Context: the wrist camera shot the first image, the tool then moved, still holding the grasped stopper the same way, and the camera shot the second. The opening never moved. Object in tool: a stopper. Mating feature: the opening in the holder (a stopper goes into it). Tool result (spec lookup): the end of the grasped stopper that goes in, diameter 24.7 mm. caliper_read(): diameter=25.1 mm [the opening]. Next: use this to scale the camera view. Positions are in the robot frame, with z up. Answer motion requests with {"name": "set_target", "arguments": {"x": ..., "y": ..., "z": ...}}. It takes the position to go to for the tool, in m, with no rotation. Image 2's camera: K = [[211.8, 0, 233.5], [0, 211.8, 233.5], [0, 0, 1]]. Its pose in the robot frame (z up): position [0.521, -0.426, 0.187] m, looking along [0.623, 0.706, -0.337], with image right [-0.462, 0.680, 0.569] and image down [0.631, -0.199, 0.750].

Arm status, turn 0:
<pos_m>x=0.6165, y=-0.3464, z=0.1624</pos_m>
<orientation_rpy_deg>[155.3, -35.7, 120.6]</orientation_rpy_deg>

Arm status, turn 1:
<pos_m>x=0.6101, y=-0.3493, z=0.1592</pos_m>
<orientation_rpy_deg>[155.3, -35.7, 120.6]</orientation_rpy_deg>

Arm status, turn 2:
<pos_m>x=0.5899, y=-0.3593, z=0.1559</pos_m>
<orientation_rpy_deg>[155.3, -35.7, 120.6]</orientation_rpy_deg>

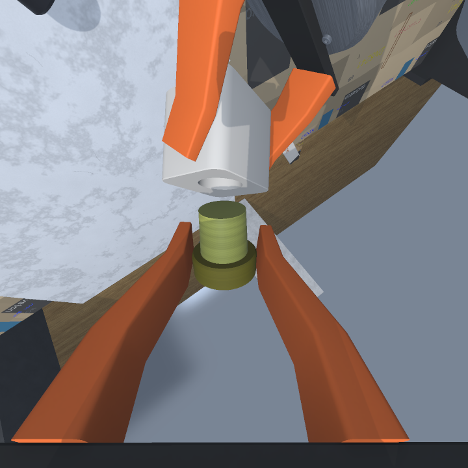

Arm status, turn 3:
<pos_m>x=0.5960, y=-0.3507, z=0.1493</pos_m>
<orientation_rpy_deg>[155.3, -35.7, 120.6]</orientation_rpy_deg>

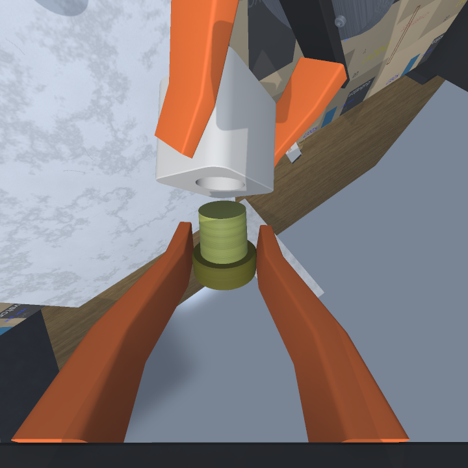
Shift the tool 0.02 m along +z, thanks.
{"name": "set_target", "arguments": {"x": 0.5960, "y": -0.3507, "z": 0.1693}}
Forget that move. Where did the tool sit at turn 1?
x=0.6101, y=-0.3493, z=0.1592
